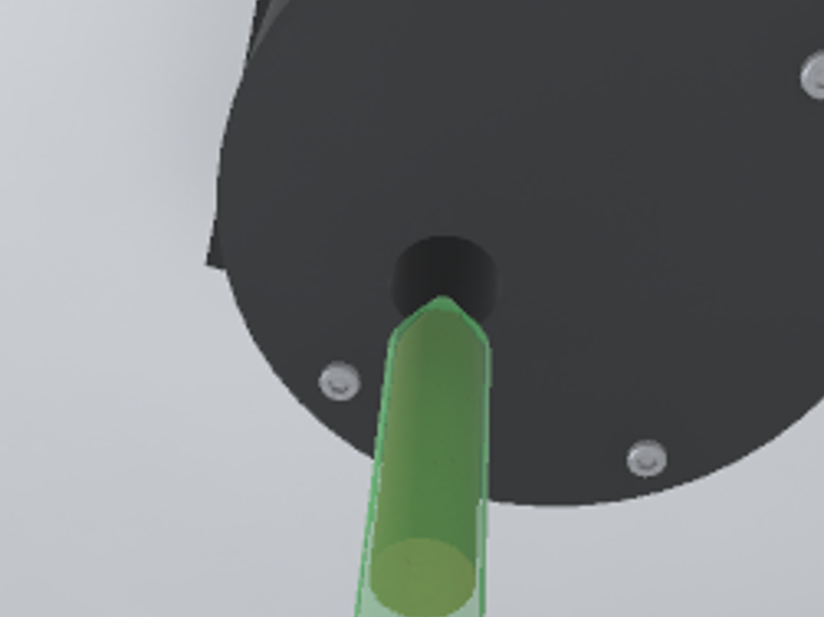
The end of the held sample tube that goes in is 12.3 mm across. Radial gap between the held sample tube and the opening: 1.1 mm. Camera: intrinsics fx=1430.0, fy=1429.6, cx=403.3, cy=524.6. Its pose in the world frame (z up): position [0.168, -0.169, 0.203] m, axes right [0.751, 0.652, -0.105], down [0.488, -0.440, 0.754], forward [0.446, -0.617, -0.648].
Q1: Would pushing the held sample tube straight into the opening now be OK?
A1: Yes. It's lined up and straight, so push it straight in.
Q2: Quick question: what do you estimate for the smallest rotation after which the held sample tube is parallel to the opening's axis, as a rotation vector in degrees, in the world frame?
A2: [0, 0, 0]
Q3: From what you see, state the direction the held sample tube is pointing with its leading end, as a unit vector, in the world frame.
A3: [0.09, -0.17, -0.98]
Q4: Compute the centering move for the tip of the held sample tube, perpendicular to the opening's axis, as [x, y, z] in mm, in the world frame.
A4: [0.4, -0.3, 0.1]
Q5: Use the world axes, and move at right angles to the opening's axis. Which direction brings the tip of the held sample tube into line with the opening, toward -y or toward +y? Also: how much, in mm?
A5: -y, 0.3 mm
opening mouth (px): (445, 286)
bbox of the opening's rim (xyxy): [389, 235, 500, 334]
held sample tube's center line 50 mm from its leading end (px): (423, 565)
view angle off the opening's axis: 29.4 degrees
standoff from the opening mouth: 6.2 mm
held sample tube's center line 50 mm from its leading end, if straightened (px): (423, 566)
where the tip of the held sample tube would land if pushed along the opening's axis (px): (444, 282)
